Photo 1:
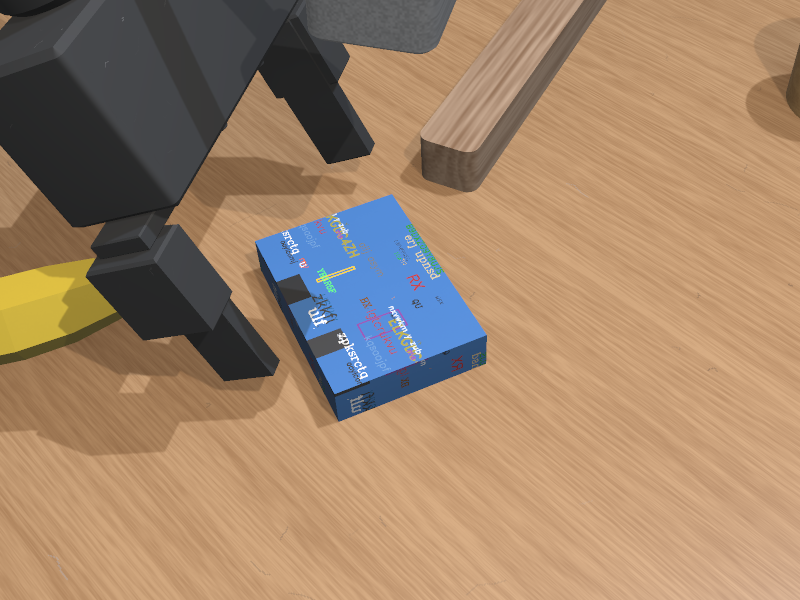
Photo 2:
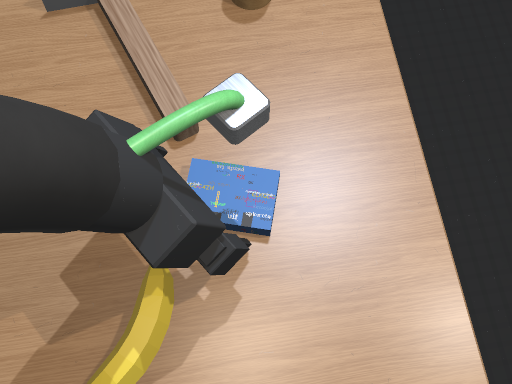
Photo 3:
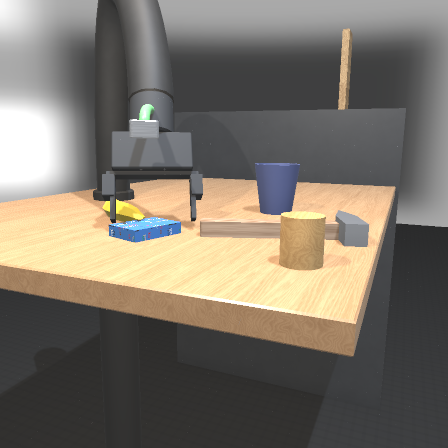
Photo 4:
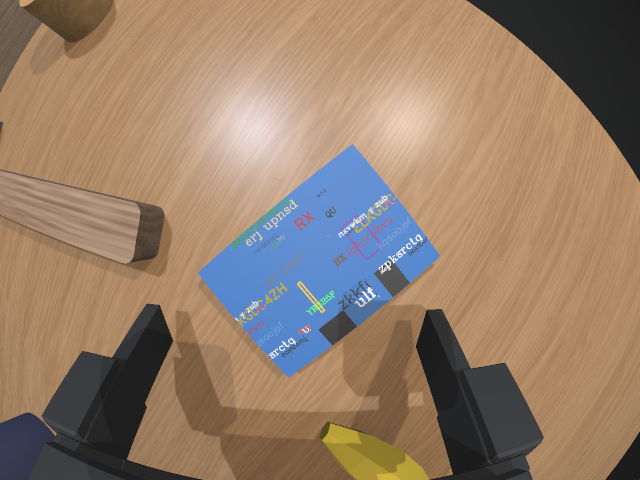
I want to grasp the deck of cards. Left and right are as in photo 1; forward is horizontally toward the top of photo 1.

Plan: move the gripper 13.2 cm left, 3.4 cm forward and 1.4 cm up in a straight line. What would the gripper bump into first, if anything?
The banana
